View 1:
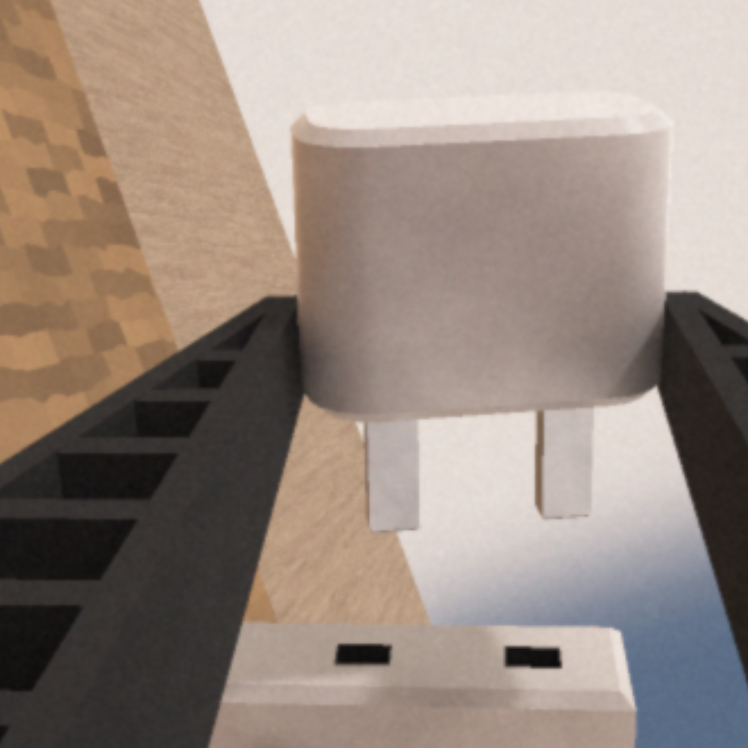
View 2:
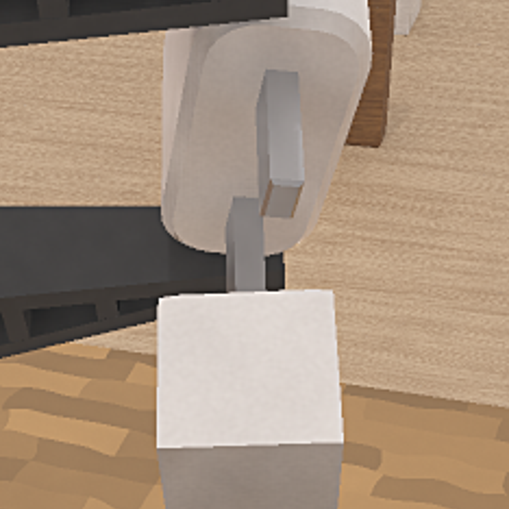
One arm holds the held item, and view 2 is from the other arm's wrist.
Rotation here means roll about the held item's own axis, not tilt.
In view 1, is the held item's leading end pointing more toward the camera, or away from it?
Away
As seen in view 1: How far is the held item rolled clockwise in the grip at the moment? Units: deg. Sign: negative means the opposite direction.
-11.6
